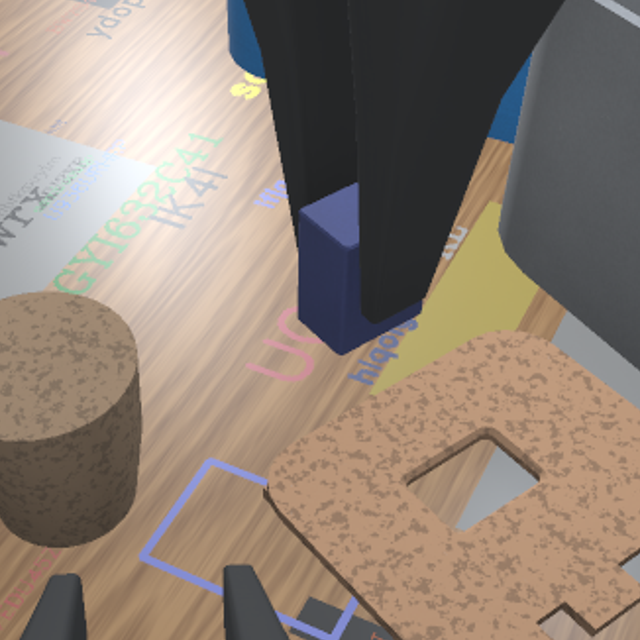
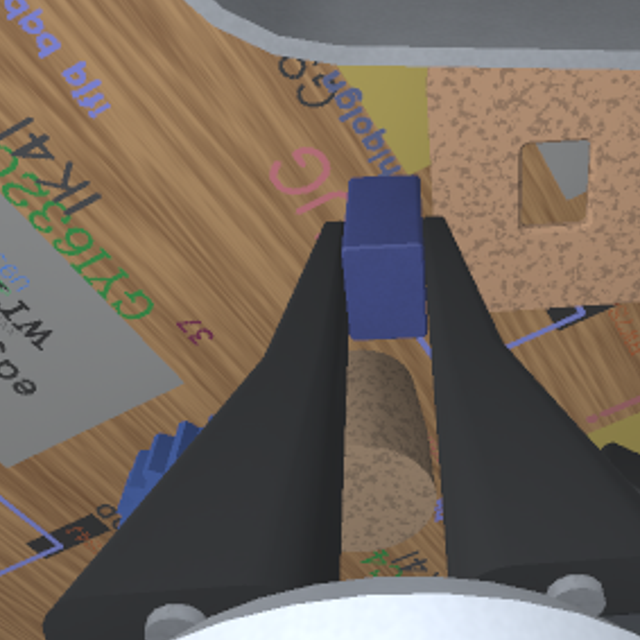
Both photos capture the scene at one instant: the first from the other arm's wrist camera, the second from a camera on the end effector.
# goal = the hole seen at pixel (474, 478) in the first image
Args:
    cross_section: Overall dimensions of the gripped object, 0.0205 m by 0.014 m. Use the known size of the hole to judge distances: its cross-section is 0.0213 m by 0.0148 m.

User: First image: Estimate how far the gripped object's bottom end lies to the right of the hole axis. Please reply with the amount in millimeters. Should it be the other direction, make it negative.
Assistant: -25.5

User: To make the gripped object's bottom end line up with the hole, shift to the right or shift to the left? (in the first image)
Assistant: right

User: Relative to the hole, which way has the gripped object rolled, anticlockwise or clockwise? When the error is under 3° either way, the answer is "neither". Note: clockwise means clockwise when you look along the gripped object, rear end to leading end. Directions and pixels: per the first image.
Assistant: neither

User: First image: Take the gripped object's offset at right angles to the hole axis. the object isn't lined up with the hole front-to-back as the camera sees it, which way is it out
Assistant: back, away from the camera

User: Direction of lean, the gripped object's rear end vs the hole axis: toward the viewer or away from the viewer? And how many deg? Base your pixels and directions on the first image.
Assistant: 0.5° away
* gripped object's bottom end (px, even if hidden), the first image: [359, 315]
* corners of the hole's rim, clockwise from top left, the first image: [403, 480], [488, 427], [544, 475], [458, 532]
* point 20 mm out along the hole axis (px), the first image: [491, 403]
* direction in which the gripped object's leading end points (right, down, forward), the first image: [0.04, 0.60, 0.80]
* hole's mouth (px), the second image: [556, 187]
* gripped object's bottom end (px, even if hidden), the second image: [387, 219]
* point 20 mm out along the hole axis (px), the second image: [575, 238]
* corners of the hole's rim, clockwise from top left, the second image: [523, 146], [592, 142], [587, 226], [522, 231]
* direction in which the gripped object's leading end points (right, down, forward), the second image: [-0.05, -0.49, 0.87]
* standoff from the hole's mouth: 12.1 mm
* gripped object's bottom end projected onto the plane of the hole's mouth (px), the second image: [387, 189]
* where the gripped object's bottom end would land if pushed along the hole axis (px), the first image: [355, 360]
